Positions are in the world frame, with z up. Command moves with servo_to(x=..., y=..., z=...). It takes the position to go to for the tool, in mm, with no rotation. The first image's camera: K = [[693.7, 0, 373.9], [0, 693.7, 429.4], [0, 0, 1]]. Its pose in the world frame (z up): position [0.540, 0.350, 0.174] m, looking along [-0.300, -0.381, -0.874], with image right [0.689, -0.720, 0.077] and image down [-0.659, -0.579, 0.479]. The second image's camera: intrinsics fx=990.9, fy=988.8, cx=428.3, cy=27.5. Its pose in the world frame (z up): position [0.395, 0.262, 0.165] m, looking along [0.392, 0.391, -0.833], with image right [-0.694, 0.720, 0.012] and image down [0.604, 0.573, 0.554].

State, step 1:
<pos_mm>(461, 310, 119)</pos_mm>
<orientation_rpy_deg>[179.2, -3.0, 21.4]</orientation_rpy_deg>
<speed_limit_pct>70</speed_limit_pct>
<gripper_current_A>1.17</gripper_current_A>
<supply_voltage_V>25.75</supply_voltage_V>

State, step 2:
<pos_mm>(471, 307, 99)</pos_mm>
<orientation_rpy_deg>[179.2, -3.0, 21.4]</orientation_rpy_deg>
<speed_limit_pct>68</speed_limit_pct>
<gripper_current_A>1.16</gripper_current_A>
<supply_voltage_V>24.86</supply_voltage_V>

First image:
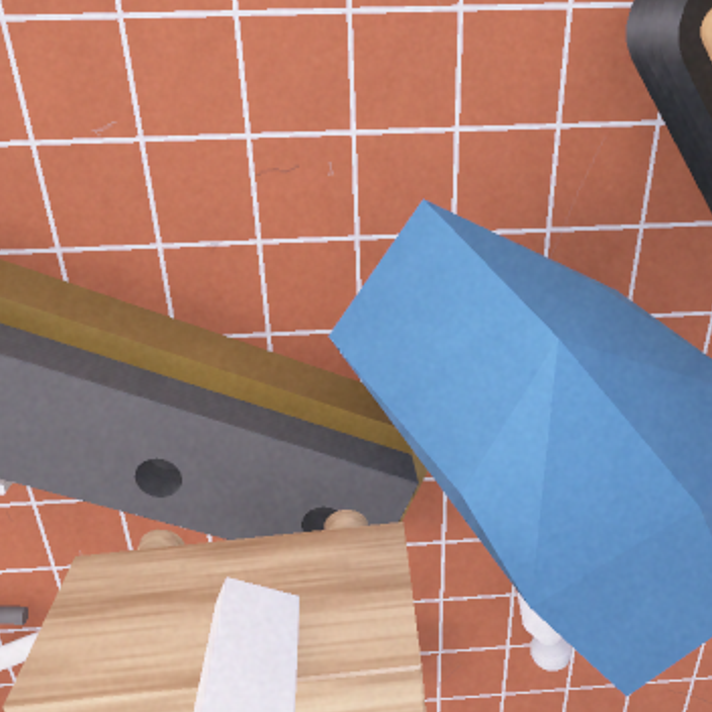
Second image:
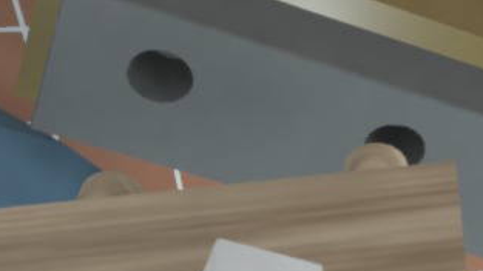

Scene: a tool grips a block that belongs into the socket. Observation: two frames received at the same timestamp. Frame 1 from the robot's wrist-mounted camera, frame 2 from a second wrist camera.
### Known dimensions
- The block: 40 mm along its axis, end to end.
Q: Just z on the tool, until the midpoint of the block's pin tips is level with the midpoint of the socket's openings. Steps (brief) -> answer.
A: Now at (471, 307, 99)
Move by (0, 0, -12)
x: 471 + 0 = 471
y: 307 + 0 = 307
z: 99 - 12 = 87
So: servo_to(x=471, y=307, z=87)
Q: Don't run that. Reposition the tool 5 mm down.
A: servo_to(x=471, y=307, z=94)
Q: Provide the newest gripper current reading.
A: 1.16 A
